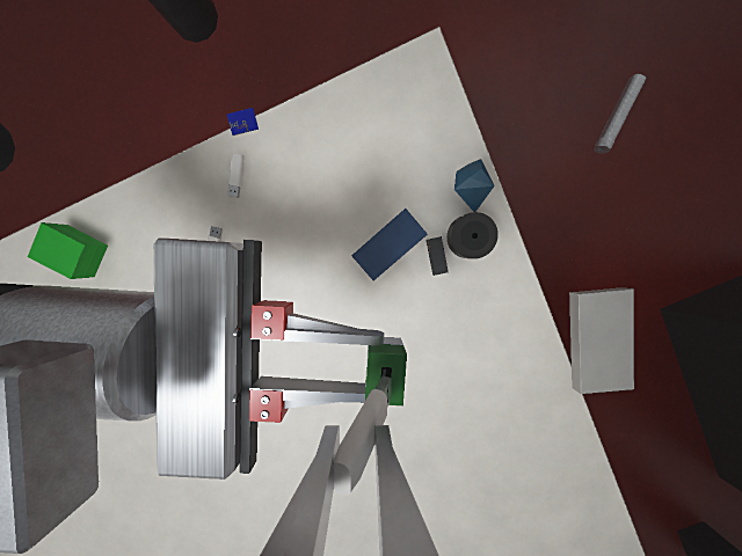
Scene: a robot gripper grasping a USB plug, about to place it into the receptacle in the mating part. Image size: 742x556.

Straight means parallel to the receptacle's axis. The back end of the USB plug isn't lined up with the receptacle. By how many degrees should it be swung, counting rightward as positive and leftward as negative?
+21°
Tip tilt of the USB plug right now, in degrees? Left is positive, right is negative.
-21°
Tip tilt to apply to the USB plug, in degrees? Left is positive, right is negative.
+21°
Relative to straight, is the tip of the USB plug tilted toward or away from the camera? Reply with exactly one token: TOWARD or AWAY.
TOWARD
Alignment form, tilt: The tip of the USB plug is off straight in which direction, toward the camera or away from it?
The tip is off straight by 3° toward the camera.
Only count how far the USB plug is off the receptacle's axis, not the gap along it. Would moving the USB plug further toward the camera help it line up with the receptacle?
Yes
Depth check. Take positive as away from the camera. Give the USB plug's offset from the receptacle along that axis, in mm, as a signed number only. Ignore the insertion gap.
+3.4
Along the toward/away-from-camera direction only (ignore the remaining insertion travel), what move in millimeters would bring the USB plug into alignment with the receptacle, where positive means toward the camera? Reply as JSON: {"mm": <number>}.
{"mm": 3.4}
